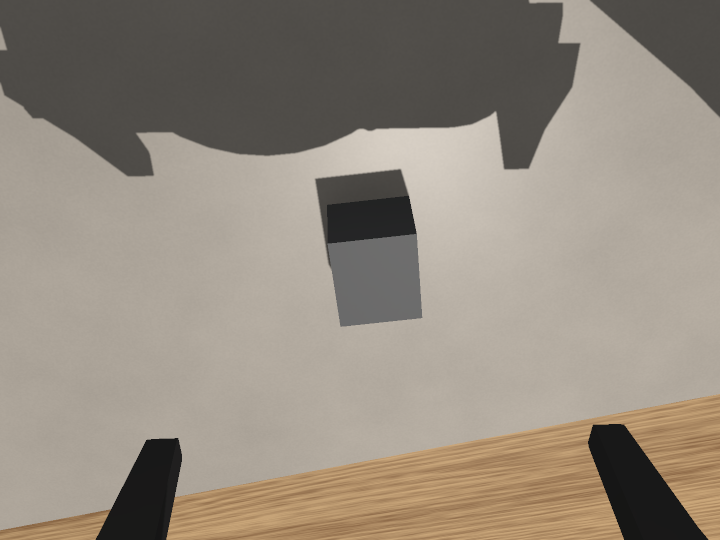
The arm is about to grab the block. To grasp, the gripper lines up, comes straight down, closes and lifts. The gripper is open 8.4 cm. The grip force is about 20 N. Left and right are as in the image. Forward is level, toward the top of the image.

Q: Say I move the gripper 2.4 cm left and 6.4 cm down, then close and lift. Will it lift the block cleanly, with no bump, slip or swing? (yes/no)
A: yes

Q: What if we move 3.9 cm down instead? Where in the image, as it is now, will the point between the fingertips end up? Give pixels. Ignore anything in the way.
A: (375, 319)

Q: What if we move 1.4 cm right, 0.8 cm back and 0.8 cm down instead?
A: (449, 434)

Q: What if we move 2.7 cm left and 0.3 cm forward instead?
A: (254, 433)

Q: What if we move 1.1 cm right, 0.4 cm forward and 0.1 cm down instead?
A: (441, 420)

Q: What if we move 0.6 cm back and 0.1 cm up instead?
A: (387, 461)

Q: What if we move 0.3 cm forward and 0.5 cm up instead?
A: (390, 451)
